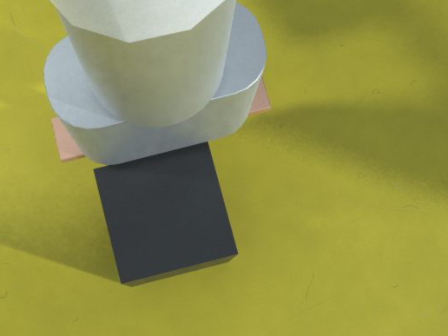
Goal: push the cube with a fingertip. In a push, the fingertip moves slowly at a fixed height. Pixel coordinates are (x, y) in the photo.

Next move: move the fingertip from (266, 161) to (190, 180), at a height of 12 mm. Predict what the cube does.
It slides, and turns counterclockwise by about 20° (seen from above).
